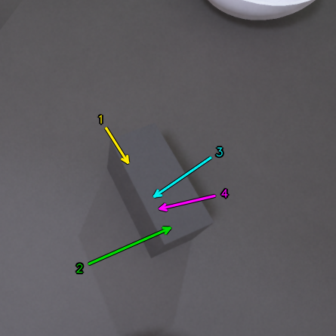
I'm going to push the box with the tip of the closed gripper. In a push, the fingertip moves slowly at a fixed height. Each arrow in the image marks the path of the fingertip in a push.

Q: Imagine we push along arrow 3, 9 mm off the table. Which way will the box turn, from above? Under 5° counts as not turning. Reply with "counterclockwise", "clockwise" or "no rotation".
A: no rotation
